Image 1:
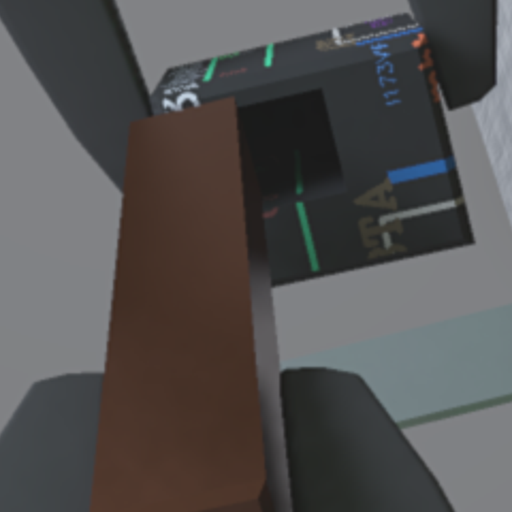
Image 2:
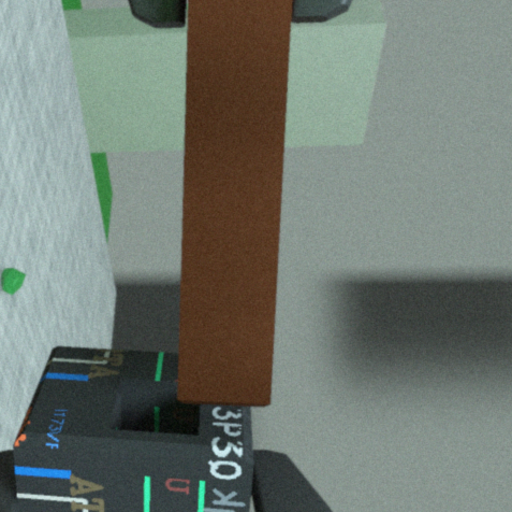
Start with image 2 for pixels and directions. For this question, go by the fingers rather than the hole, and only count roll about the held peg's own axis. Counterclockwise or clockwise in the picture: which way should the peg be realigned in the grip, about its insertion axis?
clockwise
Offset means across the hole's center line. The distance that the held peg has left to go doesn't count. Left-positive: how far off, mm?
-12 mm
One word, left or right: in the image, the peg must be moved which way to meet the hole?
left
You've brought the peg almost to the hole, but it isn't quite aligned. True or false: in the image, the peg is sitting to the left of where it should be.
False
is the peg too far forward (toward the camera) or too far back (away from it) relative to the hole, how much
too far forward, 4 mm
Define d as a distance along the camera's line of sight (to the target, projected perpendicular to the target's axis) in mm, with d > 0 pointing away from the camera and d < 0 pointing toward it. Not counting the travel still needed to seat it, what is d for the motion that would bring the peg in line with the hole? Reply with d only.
4
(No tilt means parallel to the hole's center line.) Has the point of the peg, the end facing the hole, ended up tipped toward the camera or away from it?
Toward the camera
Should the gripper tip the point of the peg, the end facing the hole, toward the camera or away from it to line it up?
Away from it
